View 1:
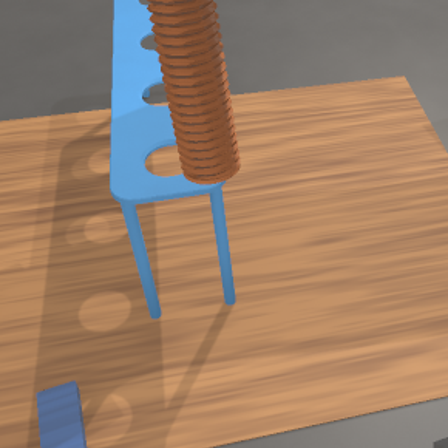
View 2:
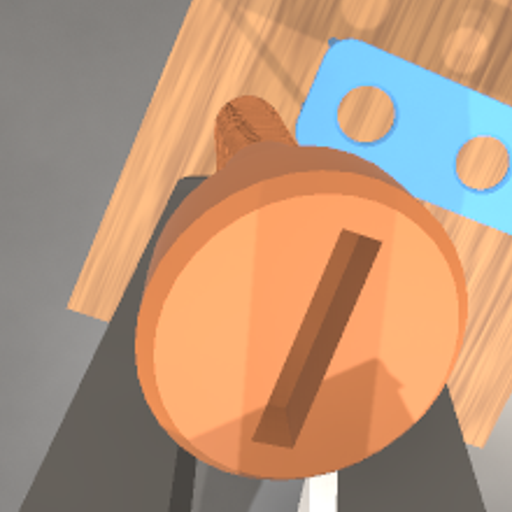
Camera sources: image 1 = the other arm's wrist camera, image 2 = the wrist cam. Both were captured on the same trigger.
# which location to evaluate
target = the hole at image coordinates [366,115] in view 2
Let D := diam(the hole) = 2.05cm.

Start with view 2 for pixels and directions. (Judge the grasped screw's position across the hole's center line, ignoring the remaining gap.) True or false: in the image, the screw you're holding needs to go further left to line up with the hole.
False
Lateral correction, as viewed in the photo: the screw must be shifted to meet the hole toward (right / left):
Right
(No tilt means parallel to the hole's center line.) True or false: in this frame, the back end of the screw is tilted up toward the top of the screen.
False
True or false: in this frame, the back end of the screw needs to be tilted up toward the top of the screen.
True
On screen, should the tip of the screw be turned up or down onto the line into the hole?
down
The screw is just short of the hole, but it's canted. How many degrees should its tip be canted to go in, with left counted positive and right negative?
-9°
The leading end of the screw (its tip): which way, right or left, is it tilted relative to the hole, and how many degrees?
Left, 9°
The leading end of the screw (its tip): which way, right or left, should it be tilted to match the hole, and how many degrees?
Right, 9°
